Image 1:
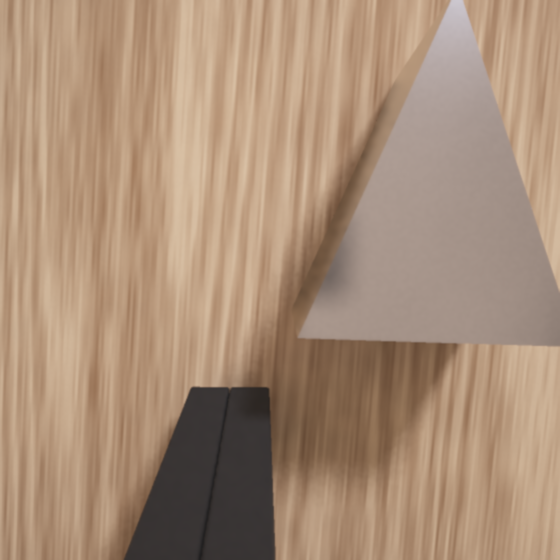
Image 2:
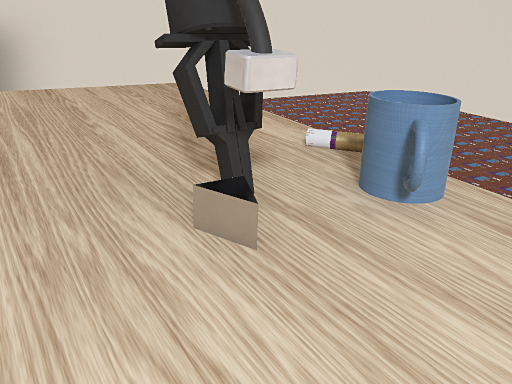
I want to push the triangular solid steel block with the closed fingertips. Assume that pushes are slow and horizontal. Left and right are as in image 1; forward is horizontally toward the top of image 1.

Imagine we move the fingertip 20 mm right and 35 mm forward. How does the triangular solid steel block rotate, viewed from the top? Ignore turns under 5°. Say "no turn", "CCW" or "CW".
CW

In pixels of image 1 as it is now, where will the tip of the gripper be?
(323, 263)

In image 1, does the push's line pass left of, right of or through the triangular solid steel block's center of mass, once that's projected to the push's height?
Left of it
